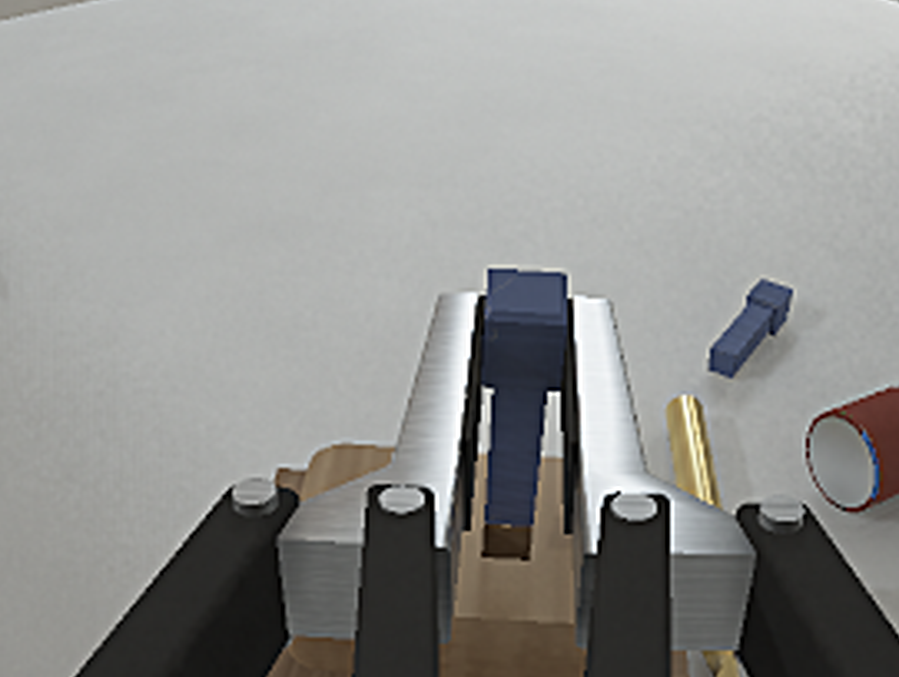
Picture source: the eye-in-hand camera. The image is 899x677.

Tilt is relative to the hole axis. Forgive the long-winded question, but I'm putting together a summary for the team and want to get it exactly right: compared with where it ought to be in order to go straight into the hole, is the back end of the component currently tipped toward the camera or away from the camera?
Toward
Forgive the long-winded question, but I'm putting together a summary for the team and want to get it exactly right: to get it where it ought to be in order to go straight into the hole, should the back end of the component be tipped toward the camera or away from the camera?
Away
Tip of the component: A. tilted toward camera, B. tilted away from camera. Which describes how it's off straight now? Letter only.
B
